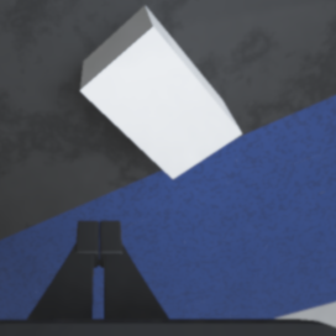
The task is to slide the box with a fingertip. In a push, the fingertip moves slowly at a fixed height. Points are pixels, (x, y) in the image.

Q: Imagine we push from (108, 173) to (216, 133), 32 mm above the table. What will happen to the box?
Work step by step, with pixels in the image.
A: In the image, it goes mostly right.
The center of mass is at (159, 96). Projected to the push's height, it's at (161, 102).
The push's line passes below the center of mass.
Pushing right, below the center of mass, turns it counterclockwise.
Answer: It slides, and turns counterclockwise by about 40° (seen from above).
